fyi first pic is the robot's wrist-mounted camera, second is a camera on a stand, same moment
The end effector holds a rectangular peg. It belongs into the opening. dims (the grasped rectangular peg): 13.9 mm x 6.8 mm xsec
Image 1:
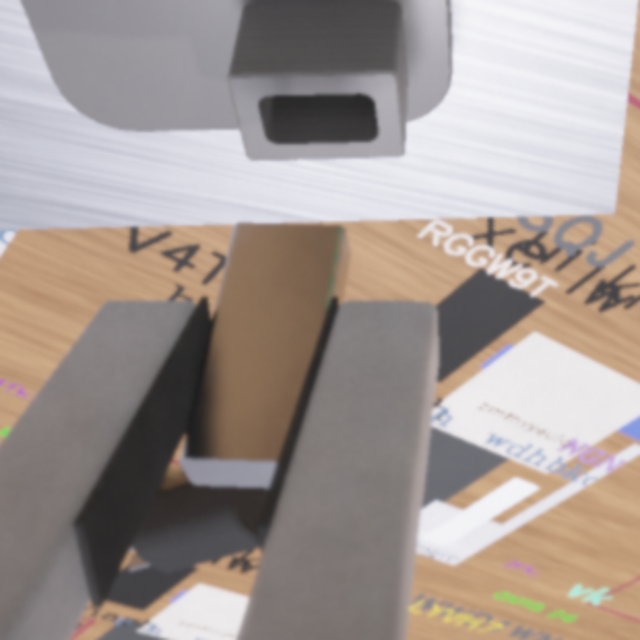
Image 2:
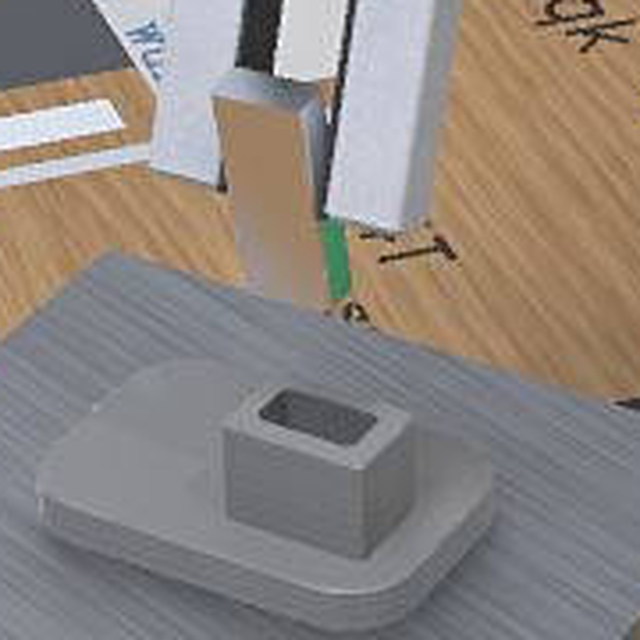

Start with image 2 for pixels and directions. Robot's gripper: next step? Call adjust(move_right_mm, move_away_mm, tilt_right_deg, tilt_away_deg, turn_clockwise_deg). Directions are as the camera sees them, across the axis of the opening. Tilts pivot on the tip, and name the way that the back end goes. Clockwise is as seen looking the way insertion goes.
adjust(2.2, 0.3, 7, 3, 0)
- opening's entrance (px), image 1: [319, 119]
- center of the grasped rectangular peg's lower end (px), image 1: [293, 240]
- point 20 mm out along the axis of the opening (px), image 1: [306, 224]
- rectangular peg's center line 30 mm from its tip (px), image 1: [251, 460]
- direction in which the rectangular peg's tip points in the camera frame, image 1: [0.04, -0.82, 0.57]
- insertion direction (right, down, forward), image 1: [-0.03, -0.76, 0.65]
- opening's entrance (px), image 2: [318, 417]
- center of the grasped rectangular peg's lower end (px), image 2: [299, 288]
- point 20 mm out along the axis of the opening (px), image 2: [315, 294]
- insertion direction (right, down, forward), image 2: [-0.02, 0.79, 0.61]
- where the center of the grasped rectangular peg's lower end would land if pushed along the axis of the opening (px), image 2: [302, 418]
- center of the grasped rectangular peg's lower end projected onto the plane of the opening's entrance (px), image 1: [307, 127]
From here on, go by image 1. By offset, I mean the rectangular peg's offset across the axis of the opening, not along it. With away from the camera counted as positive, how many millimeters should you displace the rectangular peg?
-2 mm
